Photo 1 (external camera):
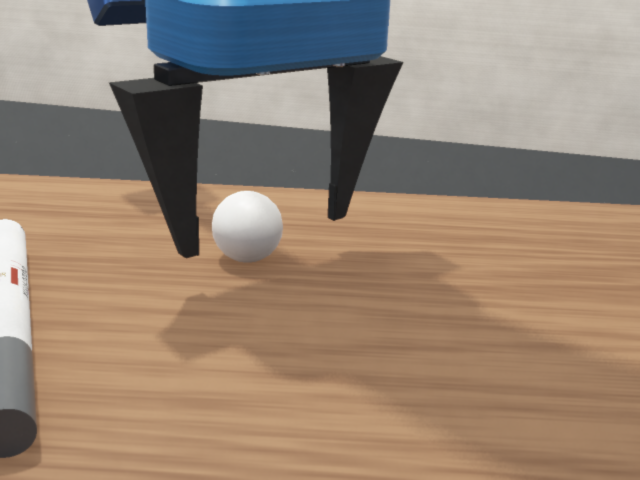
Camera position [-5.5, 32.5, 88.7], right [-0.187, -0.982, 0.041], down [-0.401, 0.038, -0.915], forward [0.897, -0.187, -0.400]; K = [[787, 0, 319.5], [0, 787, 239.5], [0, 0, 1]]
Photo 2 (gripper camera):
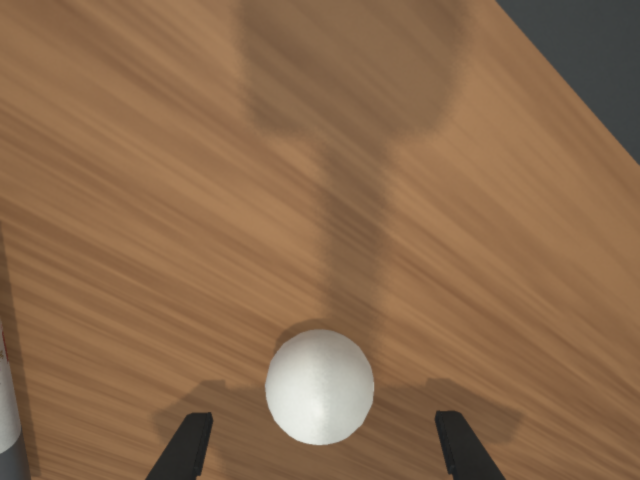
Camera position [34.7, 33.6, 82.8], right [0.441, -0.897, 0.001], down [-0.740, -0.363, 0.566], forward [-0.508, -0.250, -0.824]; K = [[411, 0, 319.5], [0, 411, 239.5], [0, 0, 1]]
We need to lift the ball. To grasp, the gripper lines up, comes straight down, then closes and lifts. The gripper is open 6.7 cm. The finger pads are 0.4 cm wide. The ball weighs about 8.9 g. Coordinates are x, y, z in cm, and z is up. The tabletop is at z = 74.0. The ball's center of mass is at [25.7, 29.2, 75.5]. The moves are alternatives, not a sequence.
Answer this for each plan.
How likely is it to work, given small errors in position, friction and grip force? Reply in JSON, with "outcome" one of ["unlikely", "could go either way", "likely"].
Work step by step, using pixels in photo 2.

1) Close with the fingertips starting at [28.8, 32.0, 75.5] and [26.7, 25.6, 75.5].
Open fingertips: [268, 274] and [443, 397]
Their height above the table: 1.5 cm
Way in: clear.
Between the pads: nothing. They close 0.3 cm to the side of it.
Answer: {"outcome": "unlikely"}

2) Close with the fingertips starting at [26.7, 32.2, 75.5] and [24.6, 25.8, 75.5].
Open fingertips: [228, 330] and [398, 433]
Their height above the table: 1.5 cm
Way in: clear.
The fingers overlap it by 1.5 cm from their tips.
Width at the pads: 2.9 cm
Once gripped, the pads press on it head-on.
Weight: about 8.9 g
Center of mass: [319, 384], 0.0 cm horizontally from the middle of where it's gripped
The pads can hold that.
Answer: {"outcome": "likely"}
